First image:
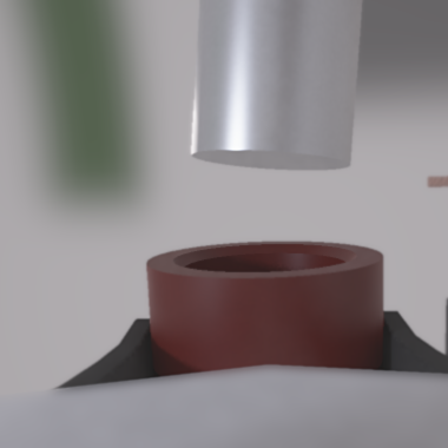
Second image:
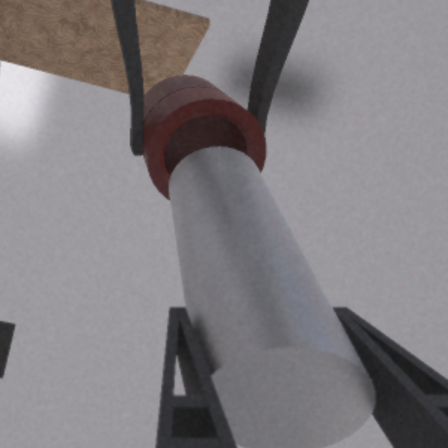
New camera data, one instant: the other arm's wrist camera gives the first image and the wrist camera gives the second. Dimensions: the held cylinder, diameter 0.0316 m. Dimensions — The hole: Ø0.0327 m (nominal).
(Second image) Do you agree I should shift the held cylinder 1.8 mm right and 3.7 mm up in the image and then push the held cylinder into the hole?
Not yet. Swing the held cylinder's back end 5 degrees right and 7 degrees up in the image, pivoting on its tip. Then make that move, and guide it straight in.
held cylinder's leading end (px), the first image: (271, 161)
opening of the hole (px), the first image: (264, 256)
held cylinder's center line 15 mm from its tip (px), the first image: (275, 84)
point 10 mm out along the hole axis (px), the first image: (263, 205)
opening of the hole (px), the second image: (206, 156)
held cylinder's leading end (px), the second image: (214, 186)
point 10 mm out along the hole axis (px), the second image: (213, 167)
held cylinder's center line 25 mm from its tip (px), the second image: (229, 232)
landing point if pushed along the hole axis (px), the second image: (201, 165)
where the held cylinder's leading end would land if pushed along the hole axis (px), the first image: (273, 253)
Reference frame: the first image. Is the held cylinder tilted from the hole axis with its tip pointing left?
yes
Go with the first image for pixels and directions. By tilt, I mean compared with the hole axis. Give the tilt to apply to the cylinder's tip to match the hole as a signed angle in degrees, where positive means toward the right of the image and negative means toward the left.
+5°
